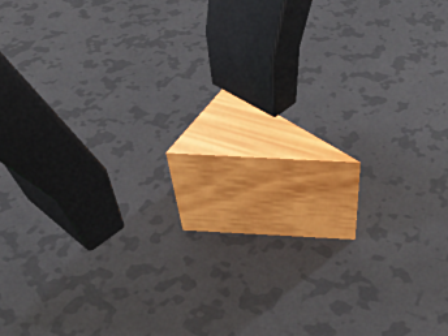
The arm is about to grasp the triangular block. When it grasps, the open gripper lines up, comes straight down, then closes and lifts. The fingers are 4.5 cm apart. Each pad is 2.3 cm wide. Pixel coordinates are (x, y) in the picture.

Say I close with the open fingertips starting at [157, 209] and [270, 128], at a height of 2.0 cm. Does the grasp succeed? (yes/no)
yes
